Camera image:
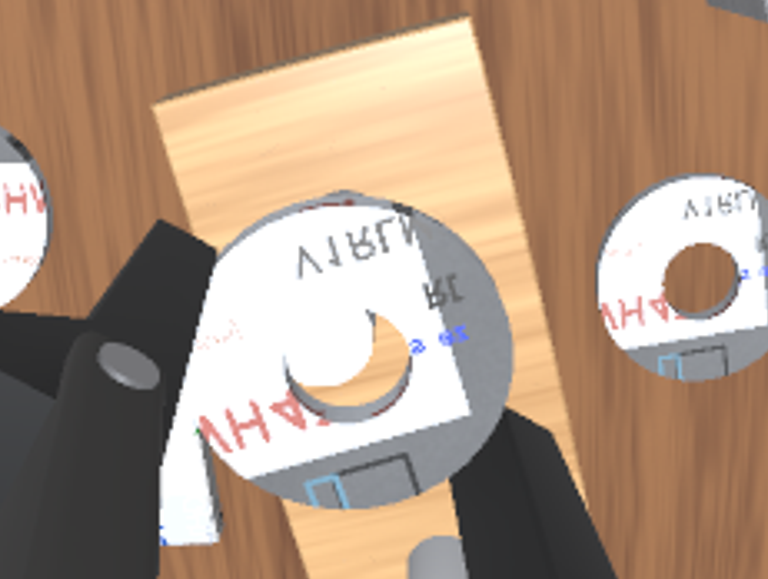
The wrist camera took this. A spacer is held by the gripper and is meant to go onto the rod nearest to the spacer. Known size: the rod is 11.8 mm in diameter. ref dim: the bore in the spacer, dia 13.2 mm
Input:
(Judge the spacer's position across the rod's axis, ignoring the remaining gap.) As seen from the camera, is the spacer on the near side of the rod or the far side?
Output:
near

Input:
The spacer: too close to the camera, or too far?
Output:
Too close

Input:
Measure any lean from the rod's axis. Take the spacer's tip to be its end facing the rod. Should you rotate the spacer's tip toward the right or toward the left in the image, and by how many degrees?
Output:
Toward the right, 5°

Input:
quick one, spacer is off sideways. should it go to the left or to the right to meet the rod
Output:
to the left

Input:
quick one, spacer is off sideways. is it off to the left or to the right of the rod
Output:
to the right

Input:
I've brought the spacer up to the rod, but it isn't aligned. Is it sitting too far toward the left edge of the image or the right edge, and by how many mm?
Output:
The right edge, 3.2 mm
